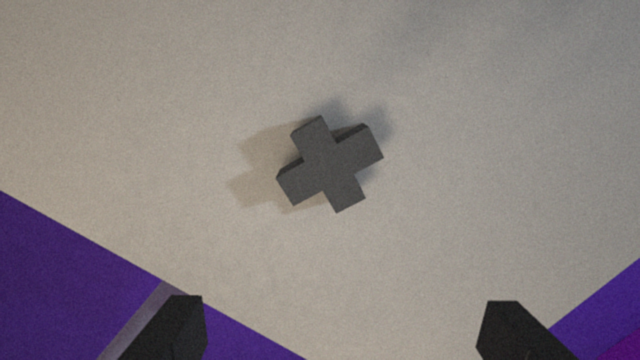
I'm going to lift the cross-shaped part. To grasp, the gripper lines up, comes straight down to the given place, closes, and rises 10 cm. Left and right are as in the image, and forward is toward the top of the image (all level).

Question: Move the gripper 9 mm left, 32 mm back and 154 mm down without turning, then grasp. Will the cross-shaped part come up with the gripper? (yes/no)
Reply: no
